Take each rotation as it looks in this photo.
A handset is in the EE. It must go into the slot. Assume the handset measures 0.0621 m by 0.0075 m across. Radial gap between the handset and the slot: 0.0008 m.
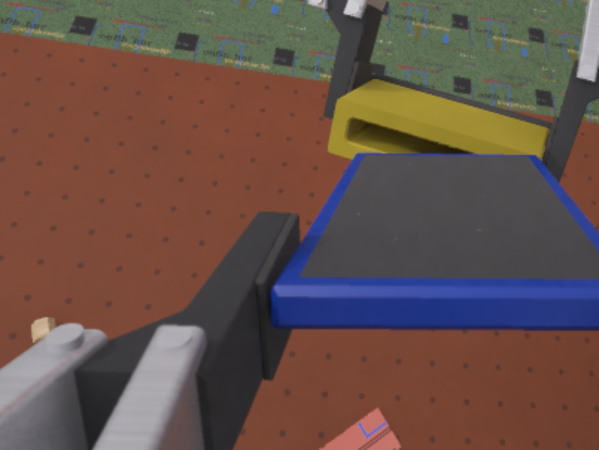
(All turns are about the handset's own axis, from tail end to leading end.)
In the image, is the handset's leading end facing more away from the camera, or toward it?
away

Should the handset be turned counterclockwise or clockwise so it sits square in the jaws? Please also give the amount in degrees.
0 deg
